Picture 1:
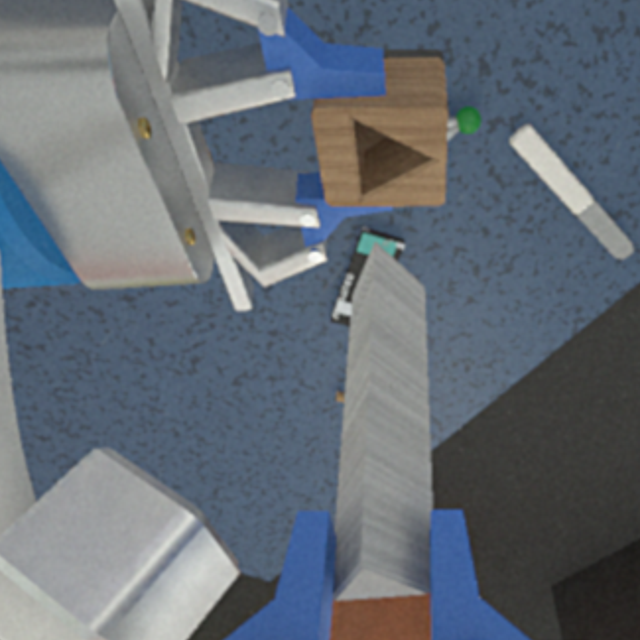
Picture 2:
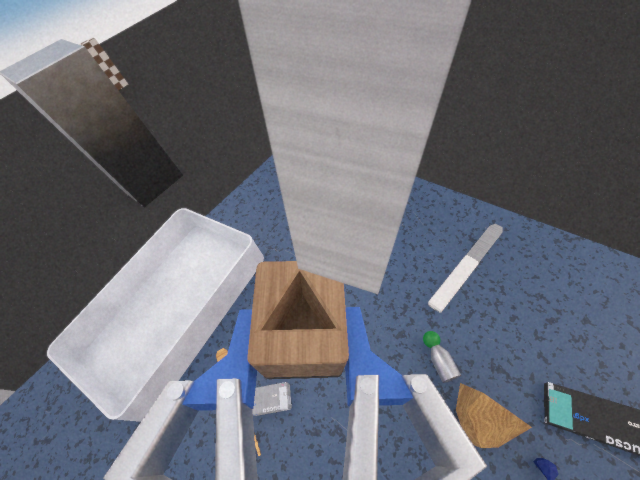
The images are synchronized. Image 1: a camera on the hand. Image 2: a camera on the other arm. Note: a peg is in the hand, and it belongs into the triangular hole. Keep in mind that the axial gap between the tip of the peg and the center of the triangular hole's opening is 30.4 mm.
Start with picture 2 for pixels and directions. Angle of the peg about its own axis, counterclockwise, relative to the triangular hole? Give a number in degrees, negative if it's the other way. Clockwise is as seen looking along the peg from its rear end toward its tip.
-22

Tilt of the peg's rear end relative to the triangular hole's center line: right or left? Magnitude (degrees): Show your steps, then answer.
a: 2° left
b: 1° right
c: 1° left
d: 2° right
Tip at (344, 262)
50 mm back along its center line: (357, 42)
If it were straight, that would be at (376, 43)
The difference has a component of 19.1 px left
At about 9.26 px/mm, that's 19.1 / 9.26 = 2.1 mm
Its rear end leans asin(2.1 / 50) = 2° that way, so its tip points right
=> a

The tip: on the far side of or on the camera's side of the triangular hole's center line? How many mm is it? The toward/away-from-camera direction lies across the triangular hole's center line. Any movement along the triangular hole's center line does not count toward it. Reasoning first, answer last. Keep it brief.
Picture 2: tip at (344, 262), triangular hole at (298, 307)
Picture 1: tip at (384, 273), triangular hole at (382, 161)
Let g be the gap along the axis, d the offset away from picture 2's camera, and s the offset to the right in picture 2
s ≈ 13.1 mm
In picture 2 it looks 8.6 mm out along the axis: 0.34 g + 0.92 d - 0.18 s = 8.6
In picture 1 it looks 27.9 mm out along the axis: 0.56 g - 0.08 d + 0.82 s = 27.9
Solving: g = 30.7 mm, d = 0.6 mm
=> 0.6 mm to the far side

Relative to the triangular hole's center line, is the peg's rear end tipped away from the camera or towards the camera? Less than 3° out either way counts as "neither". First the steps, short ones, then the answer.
If it were straight, the peg would be seen about 28° from end-on
It's seen about 29° from end-on
Its rear end leans 29 - 28 = 1° away from the camera, so its tip points towards the camera
=> neither

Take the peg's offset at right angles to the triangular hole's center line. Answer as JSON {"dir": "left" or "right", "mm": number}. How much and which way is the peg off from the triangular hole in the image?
{"dir": "right", "mm": 13.1}
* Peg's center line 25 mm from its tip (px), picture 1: (382, 344)
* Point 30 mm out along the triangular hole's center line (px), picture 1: (379, 234)
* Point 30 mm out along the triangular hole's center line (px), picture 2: (291, 266)
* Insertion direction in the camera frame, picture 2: [0.00, 0.53, 0.85]
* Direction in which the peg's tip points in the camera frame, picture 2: [0.04, 0.54, 0.84]
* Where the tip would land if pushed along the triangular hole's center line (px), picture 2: (338, 304)
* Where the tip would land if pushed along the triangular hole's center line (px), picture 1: (387, 200)
